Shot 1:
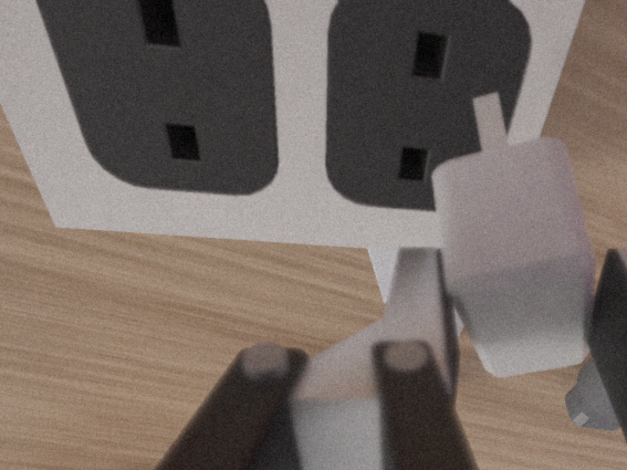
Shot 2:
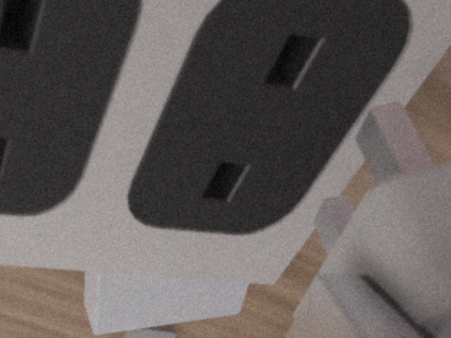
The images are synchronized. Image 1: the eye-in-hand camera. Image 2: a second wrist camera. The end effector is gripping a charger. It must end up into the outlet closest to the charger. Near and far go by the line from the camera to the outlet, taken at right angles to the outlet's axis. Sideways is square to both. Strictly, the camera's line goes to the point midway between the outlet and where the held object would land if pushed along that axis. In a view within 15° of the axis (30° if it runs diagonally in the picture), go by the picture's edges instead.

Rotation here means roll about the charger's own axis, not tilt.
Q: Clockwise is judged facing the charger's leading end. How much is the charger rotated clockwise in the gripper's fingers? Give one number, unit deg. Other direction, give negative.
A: 16.8
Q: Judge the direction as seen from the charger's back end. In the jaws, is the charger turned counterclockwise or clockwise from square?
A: counterclockwise
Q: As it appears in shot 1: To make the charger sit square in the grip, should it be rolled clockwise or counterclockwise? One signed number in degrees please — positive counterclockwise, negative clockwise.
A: -16.8
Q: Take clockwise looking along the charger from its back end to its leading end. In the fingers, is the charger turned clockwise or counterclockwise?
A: counterclockwise
